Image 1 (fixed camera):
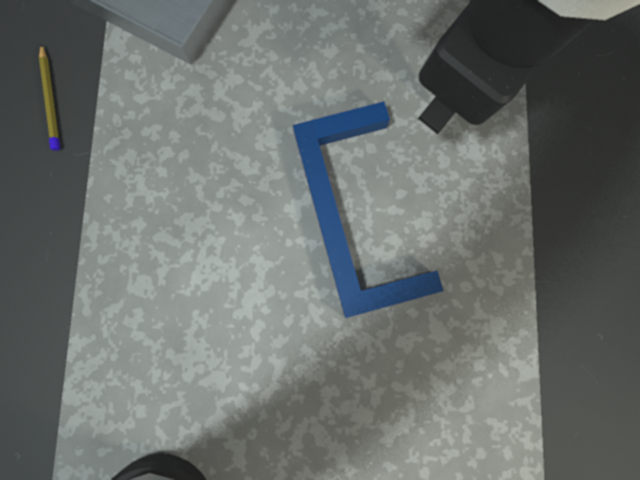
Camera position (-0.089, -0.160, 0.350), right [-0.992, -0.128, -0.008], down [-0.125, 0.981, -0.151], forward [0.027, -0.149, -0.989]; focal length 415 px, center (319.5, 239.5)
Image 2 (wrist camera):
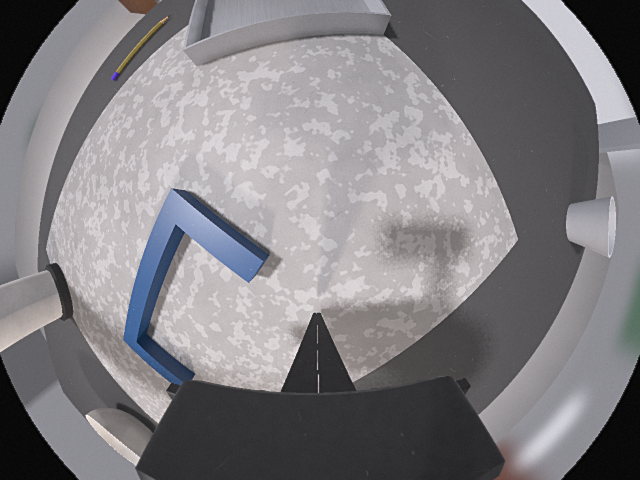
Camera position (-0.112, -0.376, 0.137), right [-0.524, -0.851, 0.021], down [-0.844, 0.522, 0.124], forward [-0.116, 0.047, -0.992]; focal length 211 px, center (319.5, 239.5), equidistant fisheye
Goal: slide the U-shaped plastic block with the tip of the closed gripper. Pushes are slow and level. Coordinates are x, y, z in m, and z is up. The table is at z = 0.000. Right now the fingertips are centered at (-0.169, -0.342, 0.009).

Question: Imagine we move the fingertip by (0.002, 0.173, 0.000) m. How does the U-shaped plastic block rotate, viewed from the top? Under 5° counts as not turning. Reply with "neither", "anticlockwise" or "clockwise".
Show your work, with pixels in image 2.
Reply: The push goes from (316, 314) to (170, 377).
In image 2, it goes mostly left.
The center of mass is at (162, 298).
The push's line passes below the center of mass.
Pushing left, below the center of mass, turns it clockwise.
Answer: clockwise
